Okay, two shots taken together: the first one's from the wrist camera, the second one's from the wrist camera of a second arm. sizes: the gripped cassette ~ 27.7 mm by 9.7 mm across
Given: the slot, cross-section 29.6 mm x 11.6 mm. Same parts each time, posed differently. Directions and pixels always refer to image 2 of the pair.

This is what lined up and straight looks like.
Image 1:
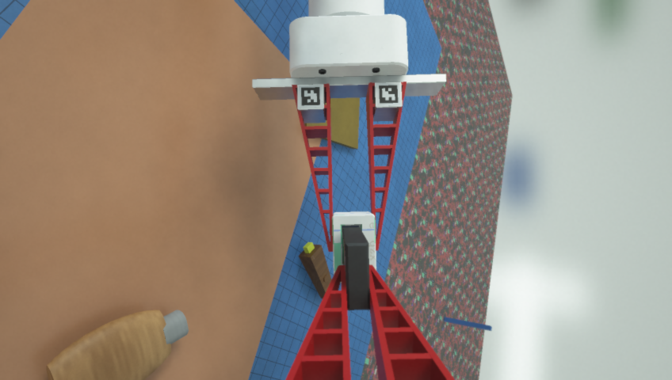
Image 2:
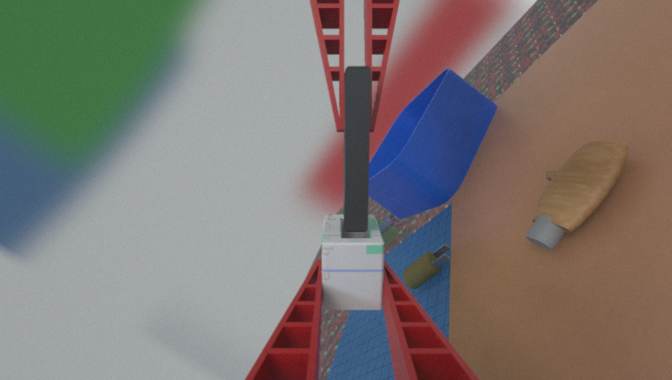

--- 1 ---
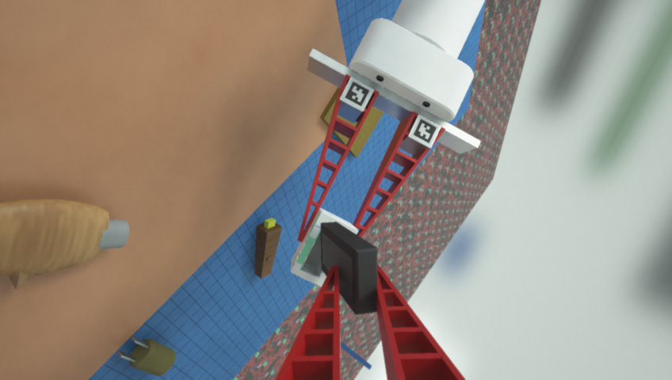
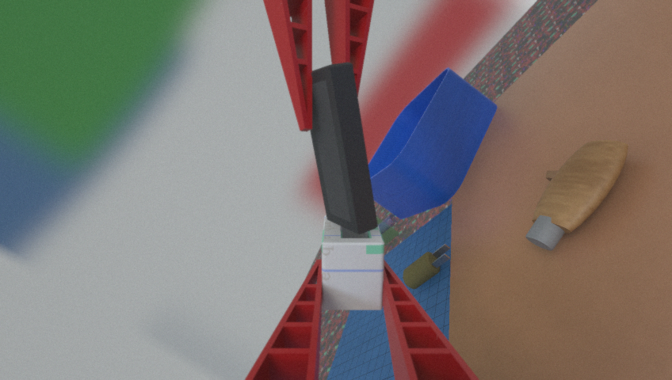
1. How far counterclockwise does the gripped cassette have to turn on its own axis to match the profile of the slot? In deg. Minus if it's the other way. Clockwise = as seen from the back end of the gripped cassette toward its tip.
-29
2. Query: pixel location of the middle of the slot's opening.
(354, 226)

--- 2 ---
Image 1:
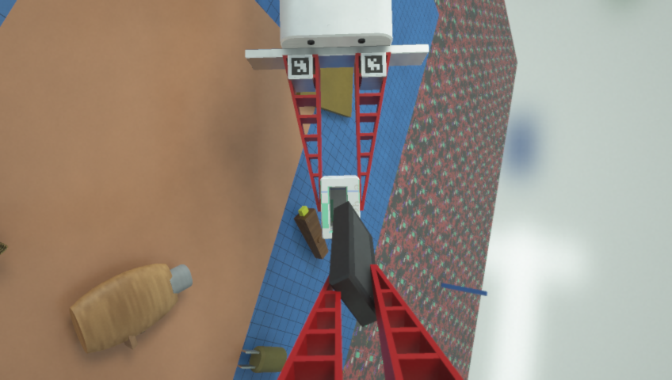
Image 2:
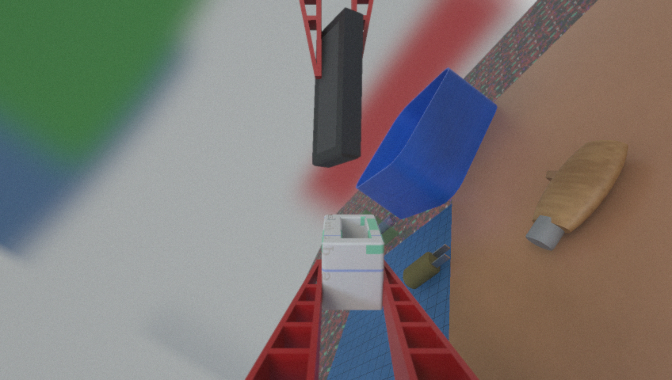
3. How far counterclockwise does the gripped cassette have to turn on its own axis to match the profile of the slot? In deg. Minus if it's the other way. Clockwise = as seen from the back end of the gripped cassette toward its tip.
-29
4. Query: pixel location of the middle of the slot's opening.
(354, 226)

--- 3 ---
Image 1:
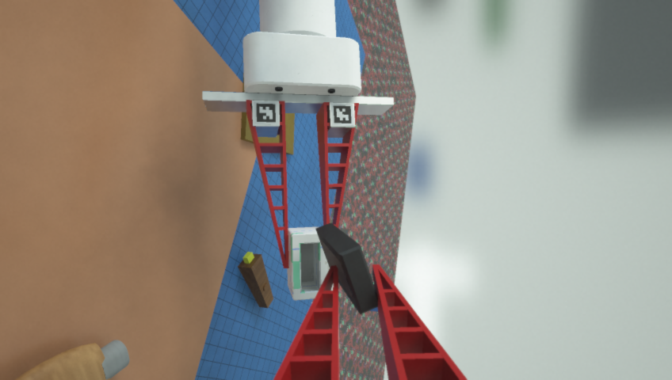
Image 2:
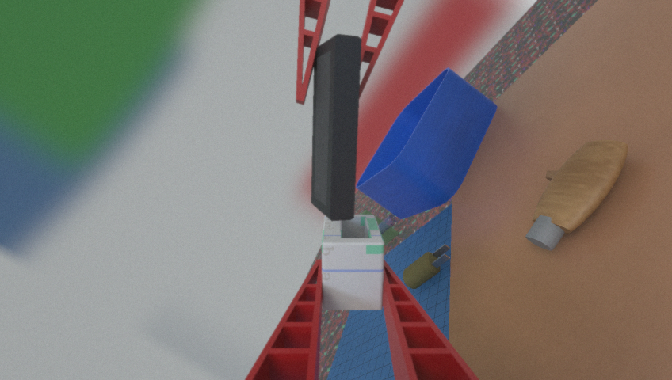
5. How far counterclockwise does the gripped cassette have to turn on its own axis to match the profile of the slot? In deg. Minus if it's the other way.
-19
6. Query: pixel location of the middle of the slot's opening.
(354, 226)

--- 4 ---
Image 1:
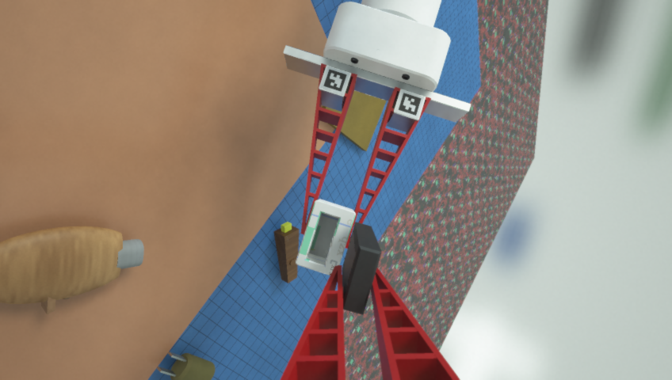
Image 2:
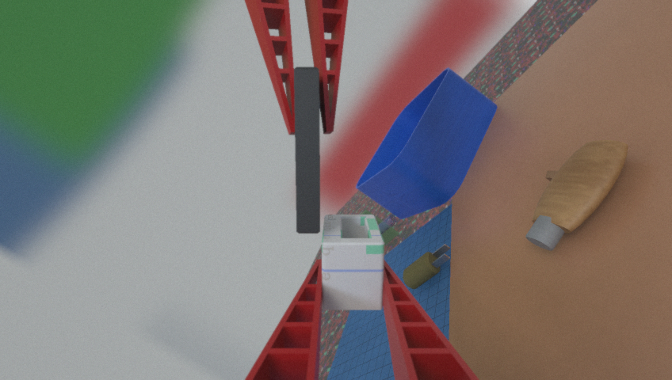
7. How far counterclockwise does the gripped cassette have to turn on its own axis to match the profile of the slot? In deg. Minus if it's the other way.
-2
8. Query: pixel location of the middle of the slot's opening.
(354, 226)
